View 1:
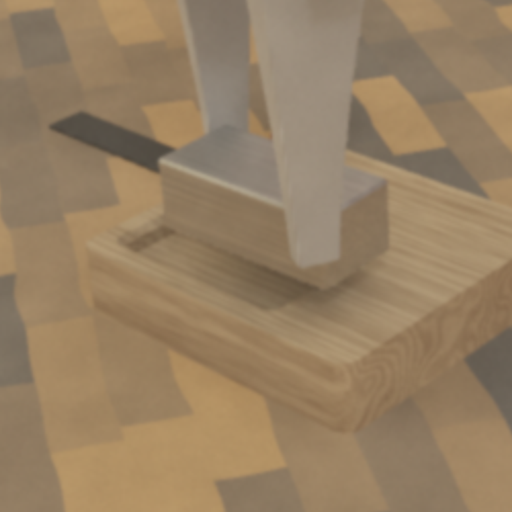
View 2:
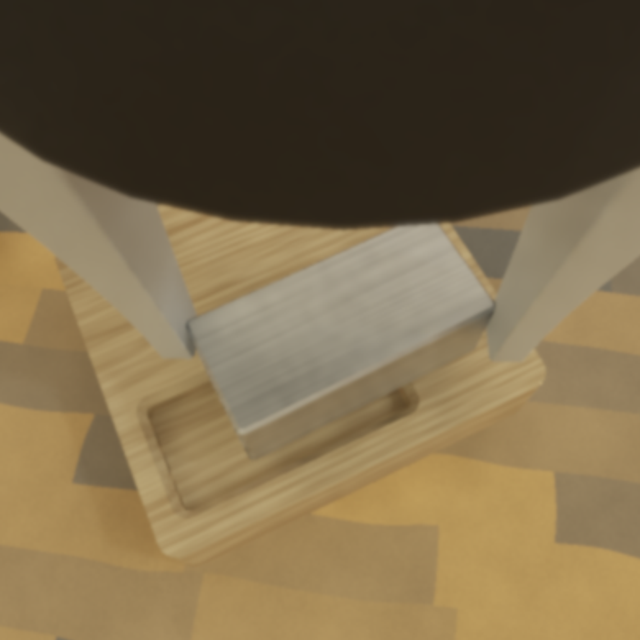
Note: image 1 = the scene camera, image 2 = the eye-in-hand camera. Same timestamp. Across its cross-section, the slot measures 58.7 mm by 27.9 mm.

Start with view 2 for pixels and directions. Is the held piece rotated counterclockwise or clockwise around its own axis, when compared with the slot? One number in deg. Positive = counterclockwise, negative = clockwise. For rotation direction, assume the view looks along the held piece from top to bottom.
2.1
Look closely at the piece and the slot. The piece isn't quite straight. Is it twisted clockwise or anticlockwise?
anticlockwise
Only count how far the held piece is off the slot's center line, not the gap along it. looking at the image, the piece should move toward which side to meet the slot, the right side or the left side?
the left side
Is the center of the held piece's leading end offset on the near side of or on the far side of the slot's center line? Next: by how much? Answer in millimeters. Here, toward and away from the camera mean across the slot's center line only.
Far side, 6.9 mm
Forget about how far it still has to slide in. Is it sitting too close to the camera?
No
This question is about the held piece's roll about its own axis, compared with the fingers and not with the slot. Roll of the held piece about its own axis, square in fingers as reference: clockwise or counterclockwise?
Counterclockwise
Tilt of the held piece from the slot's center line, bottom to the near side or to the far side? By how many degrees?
Far side, 0.2 deg
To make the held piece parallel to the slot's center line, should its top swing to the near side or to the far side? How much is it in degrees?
Far side, 0.2 deg
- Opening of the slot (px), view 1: (229, 252)
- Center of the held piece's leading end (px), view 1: (275, 238)
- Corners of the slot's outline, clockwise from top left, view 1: (120, 240), (192, 203), (343, 265), (271, 308)
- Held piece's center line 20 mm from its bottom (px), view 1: (270, 171)
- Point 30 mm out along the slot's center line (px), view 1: (221, 154)
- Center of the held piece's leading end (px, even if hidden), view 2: (340, 355)
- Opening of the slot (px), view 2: (278, 404)
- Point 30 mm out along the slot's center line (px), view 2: (265, 354)
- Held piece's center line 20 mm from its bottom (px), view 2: (342, 315)
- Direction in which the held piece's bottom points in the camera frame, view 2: [0.00, 0.39, 0.92]
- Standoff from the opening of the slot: 9.6 mm
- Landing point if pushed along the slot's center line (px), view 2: (339, 371)
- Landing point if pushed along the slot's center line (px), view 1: (277, 270)
